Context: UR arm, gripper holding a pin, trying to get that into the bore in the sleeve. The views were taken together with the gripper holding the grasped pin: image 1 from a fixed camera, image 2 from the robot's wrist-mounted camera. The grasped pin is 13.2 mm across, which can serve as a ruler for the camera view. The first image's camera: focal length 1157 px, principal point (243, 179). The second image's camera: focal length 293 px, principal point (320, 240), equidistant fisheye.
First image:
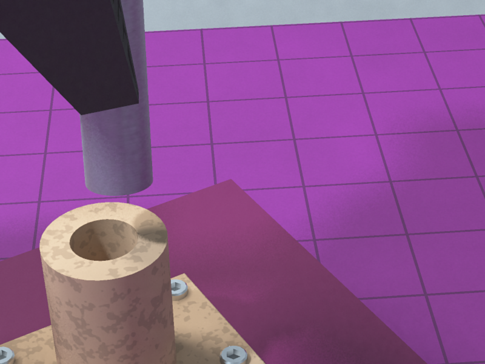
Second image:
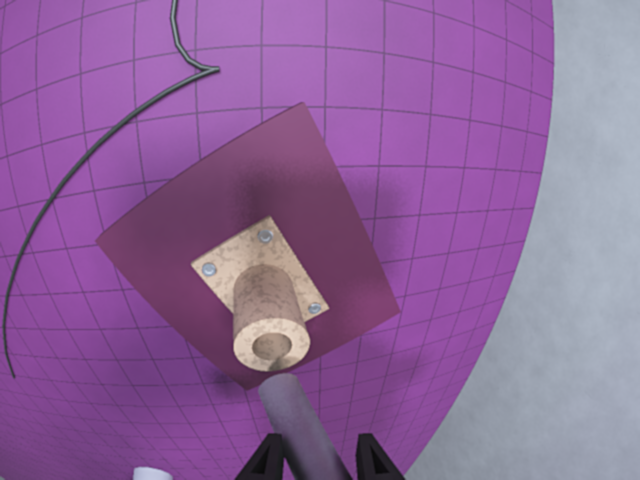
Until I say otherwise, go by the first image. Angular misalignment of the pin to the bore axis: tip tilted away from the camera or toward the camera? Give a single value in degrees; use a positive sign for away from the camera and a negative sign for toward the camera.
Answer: -10
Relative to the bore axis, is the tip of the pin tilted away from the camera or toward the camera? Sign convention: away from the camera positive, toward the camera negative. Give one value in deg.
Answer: -10
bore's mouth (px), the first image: (103, 239)
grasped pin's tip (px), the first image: (119, 181)
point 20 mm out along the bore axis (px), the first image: (94, 157)
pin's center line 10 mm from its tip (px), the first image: (116, 134)
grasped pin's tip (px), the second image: (278, 387)
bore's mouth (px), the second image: (272, 347)
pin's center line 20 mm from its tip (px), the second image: (302, 439)
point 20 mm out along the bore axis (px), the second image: (280, 394)
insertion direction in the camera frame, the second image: [-0.24, -0.43, 0.87]
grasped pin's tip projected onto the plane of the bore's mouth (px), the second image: (273, 355)
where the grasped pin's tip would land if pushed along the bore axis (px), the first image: (124, 238)
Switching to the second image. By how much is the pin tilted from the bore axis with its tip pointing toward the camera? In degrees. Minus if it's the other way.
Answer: 1
